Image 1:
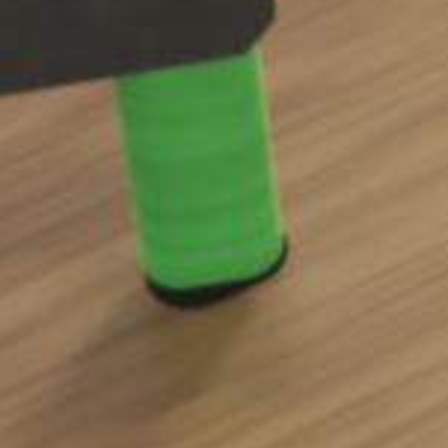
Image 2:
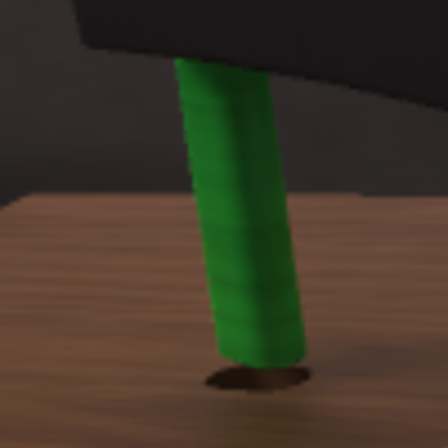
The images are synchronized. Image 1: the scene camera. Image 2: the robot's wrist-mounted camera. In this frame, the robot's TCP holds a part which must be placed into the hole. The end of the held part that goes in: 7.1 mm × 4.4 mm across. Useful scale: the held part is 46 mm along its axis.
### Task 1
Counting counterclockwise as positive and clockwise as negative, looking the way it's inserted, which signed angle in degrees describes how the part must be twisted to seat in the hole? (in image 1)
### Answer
22°
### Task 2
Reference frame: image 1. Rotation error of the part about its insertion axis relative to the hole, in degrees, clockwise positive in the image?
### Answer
+22
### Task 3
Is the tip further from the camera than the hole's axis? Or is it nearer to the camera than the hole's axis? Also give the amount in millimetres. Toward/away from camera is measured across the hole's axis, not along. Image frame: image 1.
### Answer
Nearer, 1 mm
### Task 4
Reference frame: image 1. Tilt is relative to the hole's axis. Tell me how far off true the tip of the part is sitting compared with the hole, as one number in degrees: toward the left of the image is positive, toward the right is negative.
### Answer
-2°
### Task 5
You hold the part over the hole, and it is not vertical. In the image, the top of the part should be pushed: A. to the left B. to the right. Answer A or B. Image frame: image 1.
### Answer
B
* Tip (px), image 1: (212, 252)
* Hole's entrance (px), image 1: (216, 261)
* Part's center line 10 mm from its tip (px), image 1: (193, 120)
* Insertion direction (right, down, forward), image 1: [-0.03, 0.71, 0.70]
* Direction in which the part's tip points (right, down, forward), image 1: [0.00, 0.70, 0.72]
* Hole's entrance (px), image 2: (257, 377)
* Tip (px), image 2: (263, 355)
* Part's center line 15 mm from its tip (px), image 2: (231, 137)
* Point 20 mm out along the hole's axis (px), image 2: (206, 87)
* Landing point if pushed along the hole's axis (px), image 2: (266, 375)
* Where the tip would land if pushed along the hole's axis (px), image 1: (214, 270)
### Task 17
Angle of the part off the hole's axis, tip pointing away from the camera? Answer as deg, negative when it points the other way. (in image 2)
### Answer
1
